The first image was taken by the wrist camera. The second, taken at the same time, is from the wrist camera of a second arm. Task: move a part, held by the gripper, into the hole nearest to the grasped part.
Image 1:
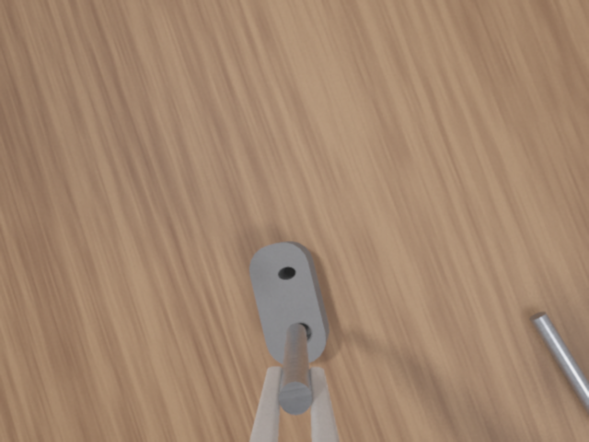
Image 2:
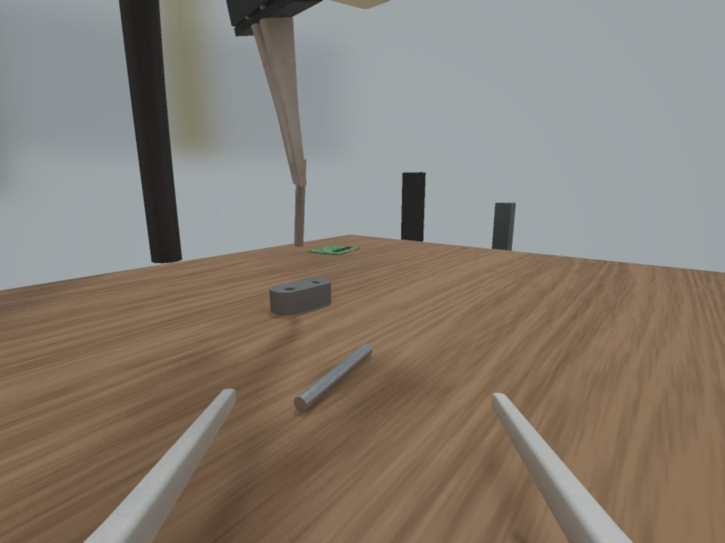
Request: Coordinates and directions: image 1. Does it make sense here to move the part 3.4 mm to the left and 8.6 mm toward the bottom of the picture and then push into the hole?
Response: Not yet. Tilt the part's tail end 9° to the left, pivoting on its leading end. Then make that move, and push it straight in.
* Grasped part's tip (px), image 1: (296, 333)
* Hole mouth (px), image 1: (301, 333)
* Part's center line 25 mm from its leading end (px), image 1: (296, 349)
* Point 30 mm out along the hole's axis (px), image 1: (291, 349)
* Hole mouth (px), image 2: (289, 288)
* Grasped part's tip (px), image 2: (298, 245)
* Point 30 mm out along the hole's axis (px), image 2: (288, 254)
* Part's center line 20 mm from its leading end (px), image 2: (299, 222)
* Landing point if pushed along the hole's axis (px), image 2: (300, 287)
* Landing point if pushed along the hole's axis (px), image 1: (308, 315)
